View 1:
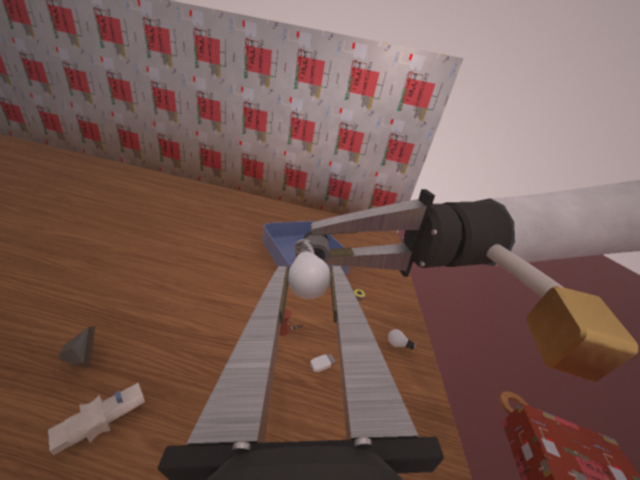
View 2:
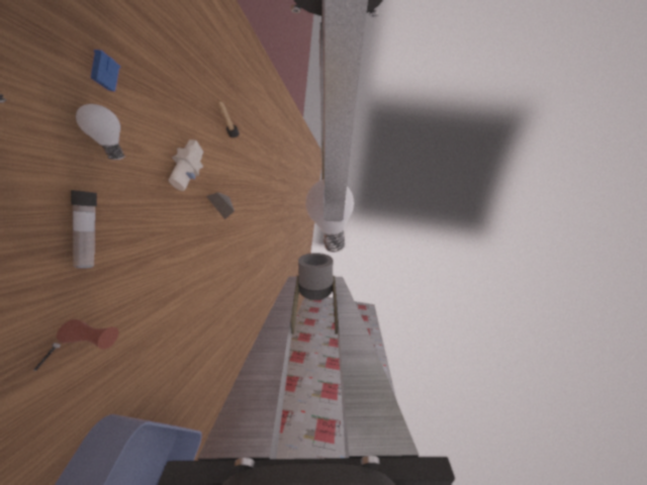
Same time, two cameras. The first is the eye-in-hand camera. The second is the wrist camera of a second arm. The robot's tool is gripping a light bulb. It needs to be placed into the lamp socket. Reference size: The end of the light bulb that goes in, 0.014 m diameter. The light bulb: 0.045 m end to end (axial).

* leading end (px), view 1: [303, 245]
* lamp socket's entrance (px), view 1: [315, 255]
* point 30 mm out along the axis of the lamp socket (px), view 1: [316, 281]
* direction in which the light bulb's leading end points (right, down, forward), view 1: [-0.19, -0.66, 0.72]
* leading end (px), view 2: [335, 247]
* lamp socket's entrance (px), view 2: [315, 259]
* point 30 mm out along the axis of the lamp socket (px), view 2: [315, 213]
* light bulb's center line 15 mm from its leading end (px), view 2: [332, 227]
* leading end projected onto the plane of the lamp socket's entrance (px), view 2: [334, 253]
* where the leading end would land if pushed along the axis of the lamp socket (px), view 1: [303, 242]
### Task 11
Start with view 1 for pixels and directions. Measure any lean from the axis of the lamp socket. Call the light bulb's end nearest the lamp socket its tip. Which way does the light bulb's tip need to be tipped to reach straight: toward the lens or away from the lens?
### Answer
Away from the lens, by 8°.
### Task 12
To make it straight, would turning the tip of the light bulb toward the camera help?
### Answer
No
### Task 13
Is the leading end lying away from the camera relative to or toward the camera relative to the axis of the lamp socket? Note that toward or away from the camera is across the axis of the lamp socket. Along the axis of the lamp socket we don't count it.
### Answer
toward
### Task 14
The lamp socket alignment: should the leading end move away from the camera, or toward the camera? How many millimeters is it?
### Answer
away, 12.6 mm
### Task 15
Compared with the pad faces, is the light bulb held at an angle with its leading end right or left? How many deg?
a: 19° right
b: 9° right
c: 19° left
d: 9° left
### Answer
d
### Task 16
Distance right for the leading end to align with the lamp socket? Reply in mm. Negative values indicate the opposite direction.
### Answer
10.0
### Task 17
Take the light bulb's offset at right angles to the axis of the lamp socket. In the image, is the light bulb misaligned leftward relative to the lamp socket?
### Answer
Yes
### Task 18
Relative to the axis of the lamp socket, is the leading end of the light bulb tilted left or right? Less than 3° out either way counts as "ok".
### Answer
left
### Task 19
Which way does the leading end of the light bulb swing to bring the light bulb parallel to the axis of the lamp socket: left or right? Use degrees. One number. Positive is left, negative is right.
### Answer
-10
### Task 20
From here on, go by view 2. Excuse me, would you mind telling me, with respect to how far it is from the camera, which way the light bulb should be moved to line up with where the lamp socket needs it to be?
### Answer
Nearer the camera
